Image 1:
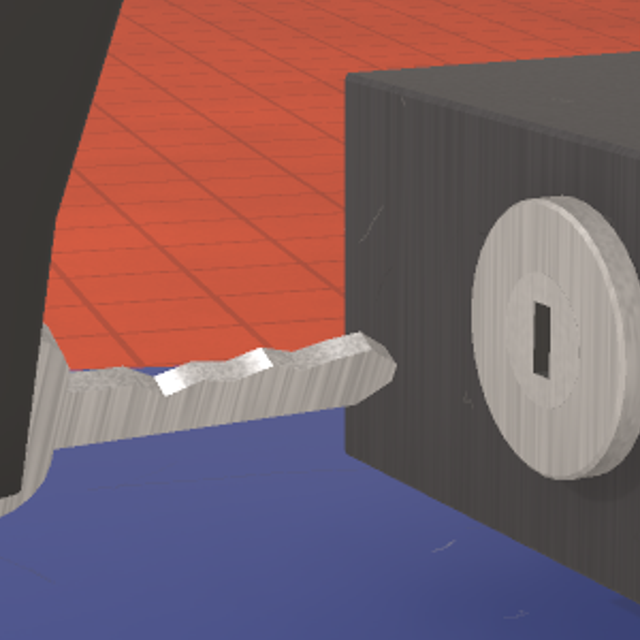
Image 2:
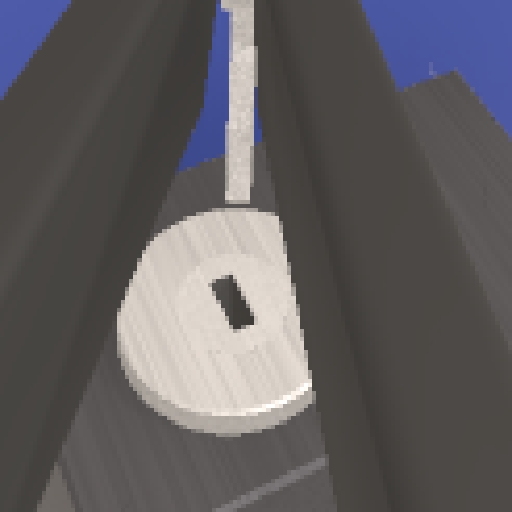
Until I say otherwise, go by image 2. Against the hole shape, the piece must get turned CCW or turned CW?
CCW
